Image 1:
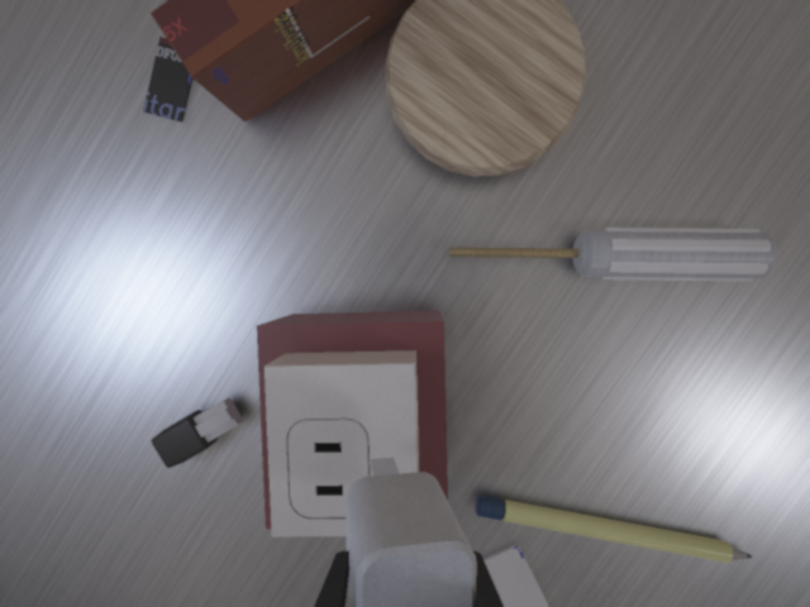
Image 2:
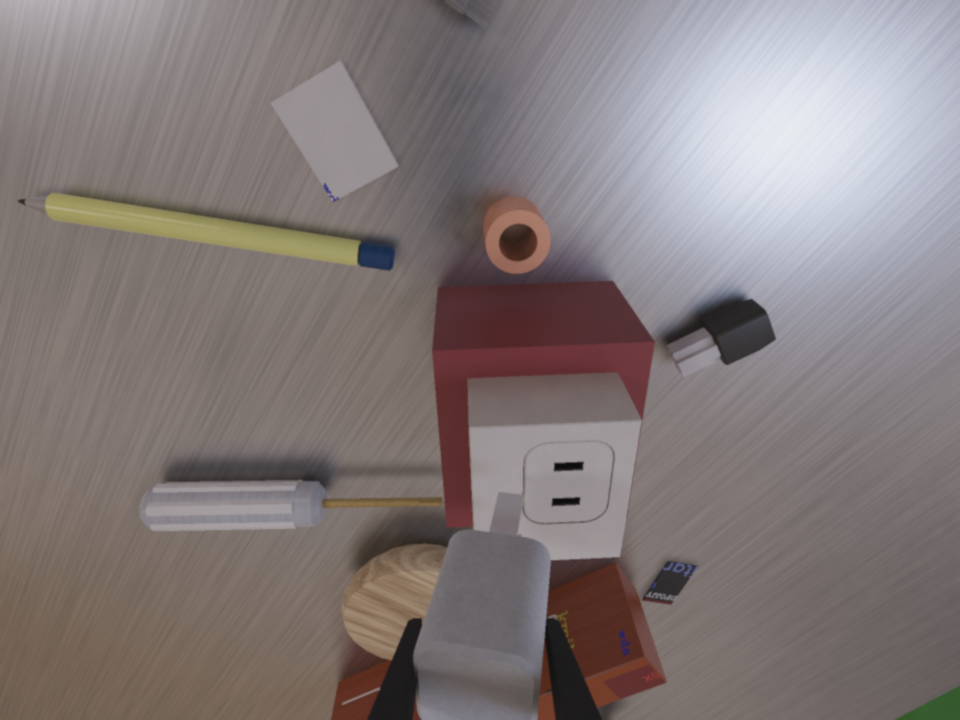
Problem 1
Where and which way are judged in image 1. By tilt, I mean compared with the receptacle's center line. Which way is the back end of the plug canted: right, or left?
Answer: It's canted right.

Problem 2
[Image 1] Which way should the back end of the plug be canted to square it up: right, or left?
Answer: It should be canted left.

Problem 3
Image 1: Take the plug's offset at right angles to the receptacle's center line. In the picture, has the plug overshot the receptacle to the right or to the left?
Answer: It has overshot to the right.

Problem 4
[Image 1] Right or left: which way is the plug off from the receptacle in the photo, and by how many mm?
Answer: Right, 15.2 mm

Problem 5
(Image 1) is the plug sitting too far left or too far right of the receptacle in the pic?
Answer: too far right

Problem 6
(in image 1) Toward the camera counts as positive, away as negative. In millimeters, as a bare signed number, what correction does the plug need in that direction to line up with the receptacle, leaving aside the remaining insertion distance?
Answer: -5.5
